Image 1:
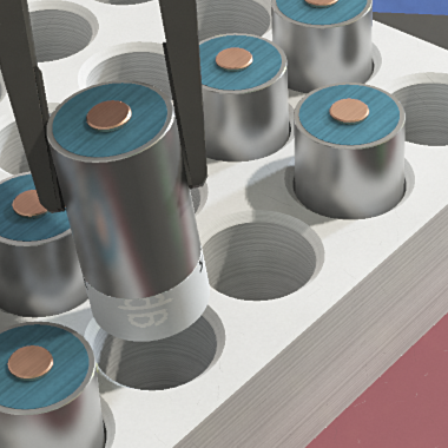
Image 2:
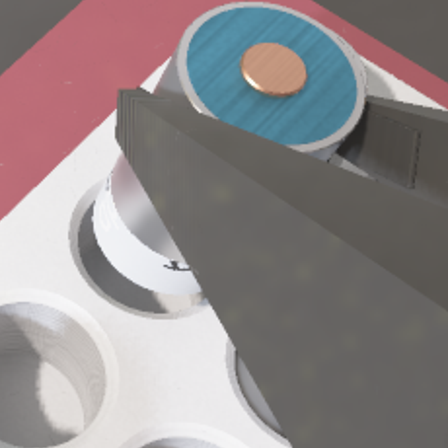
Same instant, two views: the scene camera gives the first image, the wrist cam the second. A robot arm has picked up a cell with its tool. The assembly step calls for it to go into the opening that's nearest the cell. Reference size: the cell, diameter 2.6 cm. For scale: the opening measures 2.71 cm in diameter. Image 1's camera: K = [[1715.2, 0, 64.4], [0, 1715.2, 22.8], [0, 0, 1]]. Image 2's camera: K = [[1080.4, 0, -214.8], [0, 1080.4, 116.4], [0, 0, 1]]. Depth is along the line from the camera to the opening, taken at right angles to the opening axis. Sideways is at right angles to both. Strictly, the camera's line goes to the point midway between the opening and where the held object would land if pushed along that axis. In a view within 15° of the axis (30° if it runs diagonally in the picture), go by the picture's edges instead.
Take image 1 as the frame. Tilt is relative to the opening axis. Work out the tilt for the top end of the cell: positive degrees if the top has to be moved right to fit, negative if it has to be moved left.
+6°
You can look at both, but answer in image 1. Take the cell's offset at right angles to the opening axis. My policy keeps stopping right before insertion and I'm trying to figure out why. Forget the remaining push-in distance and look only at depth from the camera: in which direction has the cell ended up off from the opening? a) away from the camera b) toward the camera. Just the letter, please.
a
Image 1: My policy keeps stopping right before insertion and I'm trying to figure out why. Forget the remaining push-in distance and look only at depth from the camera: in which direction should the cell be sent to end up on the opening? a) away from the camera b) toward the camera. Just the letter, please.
b
